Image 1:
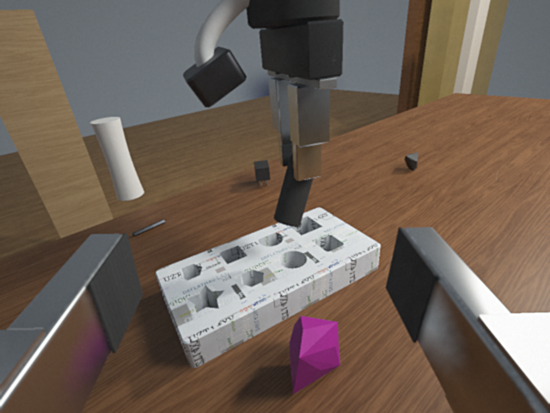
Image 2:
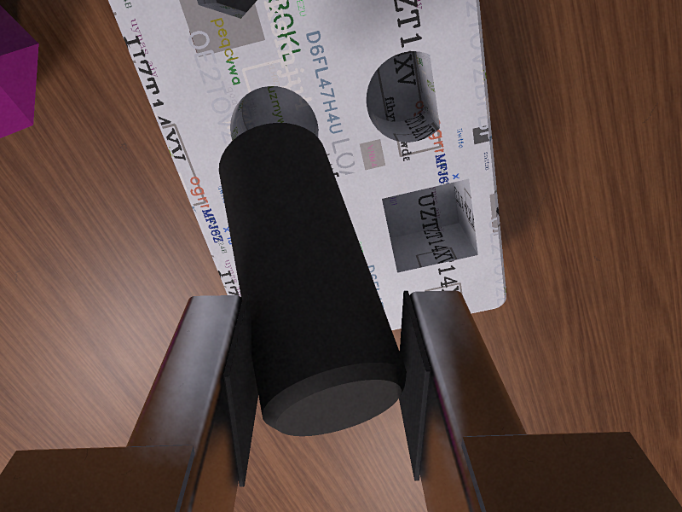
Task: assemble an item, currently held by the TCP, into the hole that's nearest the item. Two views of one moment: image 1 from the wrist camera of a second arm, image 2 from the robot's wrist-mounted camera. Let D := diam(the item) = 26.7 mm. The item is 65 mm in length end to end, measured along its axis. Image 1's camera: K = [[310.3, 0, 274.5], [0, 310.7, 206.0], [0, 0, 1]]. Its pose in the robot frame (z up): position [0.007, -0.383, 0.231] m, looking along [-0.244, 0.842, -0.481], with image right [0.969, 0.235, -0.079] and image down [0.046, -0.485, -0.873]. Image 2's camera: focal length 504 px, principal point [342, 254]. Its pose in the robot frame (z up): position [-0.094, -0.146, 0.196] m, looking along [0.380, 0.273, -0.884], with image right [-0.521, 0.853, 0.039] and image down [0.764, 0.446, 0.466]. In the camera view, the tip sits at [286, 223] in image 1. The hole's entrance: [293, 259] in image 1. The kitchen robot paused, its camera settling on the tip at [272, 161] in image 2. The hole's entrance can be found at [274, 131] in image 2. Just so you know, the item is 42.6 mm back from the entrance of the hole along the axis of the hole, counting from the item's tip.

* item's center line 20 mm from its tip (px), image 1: [291, 203]
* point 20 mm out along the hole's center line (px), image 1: [291, 243]
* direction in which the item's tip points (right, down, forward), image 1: [-0.26, 0.96, 0.13]
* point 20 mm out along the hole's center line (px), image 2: [269, 149]
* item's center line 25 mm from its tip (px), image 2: [293, 237]
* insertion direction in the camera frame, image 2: [-0.04, -0.47, 0.88]
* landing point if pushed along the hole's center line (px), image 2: [283, 121]
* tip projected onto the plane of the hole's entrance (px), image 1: [288, 258]
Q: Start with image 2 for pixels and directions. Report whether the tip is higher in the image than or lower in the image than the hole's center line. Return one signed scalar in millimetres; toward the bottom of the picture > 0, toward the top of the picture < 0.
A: -3
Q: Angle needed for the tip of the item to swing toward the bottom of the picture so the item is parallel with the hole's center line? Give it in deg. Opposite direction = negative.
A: +25
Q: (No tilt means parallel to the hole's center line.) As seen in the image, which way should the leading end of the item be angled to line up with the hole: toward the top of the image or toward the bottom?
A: bottom
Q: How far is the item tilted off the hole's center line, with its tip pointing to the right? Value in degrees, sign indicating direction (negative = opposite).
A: -13
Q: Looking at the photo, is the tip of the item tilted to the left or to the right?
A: To the left.
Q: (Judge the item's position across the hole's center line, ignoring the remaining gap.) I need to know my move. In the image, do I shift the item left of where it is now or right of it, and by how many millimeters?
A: Left of it, 3 mm
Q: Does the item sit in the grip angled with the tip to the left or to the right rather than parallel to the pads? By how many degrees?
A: 13° left
